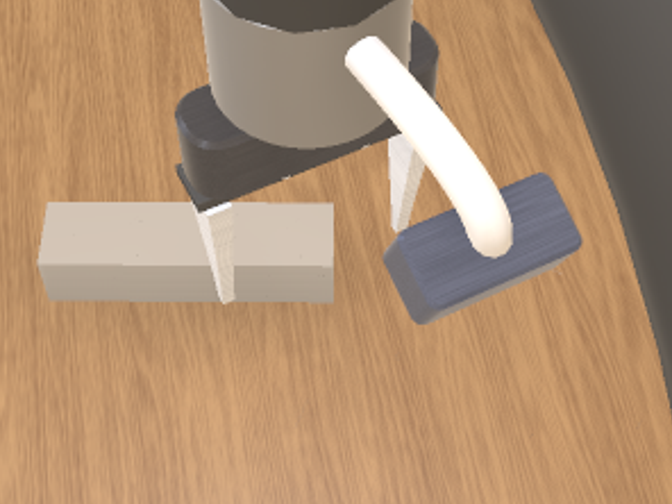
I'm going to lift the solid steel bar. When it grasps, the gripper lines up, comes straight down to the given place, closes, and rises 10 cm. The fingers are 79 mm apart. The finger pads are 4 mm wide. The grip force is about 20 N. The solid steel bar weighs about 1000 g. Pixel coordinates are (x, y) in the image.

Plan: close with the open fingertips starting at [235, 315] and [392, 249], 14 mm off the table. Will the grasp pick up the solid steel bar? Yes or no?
No
